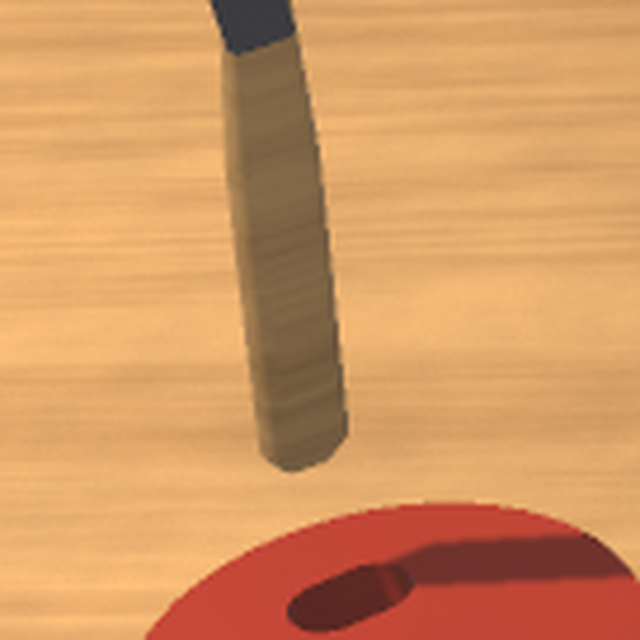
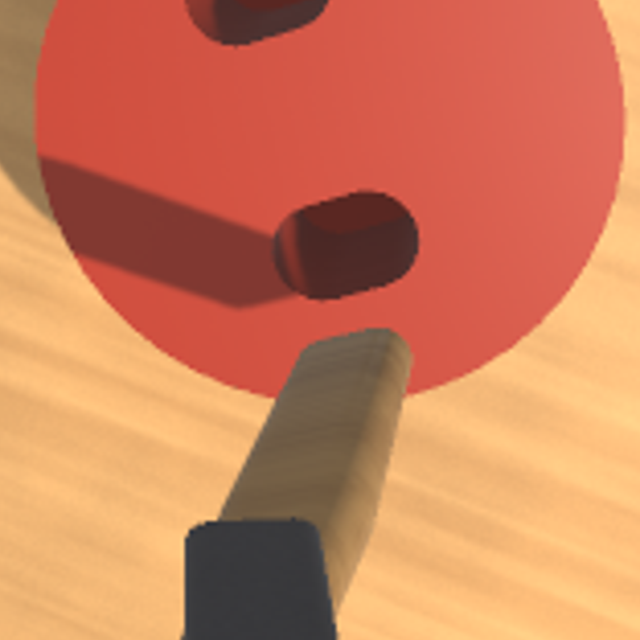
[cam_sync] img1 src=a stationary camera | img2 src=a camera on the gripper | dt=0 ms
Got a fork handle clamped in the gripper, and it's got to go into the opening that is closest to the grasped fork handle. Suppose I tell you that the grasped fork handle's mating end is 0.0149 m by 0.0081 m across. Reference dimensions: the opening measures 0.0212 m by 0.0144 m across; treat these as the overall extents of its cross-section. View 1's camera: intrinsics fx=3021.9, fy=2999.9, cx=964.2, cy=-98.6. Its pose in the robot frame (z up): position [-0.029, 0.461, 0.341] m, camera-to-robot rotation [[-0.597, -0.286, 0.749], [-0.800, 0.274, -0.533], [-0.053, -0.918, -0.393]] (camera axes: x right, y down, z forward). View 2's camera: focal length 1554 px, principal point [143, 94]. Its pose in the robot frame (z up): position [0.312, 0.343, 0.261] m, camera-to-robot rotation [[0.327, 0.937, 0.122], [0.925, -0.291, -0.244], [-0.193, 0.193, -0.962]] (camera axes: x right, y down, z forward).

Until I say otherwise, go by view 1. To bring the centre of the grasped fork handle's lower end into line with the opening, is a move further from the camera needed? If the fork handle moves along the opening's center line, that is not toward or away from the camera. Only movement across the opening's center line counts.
no
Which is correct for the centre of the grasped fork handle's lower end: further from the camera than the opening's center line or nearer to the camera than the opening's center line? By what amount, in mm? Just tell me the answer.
7.7 mm further
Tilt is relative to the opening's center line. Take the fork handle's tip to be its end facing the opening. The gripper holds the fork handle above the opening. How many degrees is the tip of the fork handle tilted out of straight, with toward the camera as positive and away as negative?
-5°
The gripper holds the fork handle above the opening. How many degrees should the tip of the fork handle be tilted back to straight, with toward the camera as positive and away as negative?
+5°
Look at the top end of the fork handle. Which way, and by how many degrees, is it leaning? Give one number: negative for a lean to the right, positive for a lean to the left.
-2°
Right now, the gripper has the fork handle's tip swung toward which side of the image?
Left
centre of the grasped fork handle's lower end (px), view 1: [306, 459]
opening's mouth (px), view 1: [350, 597]
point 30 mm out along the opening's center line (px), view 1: [325, 443]
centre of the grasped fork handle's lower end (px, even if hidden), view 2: [356, 356]
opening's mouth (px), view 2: [344, 246]
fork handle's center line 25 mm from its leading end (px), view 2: [335, 414]
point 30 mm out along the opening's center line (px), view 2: [328, 315]
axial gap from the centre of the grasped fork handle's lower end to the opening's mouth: 22.9 mm
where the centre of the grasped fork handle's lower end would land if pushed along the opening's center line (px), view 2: [366, 299]
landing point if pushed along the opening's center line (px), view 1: [325, 575]
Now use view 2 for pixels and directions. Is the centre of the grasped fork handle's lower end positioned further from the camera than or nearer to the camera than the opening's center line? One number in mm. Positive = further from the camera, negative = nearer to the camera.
7.1
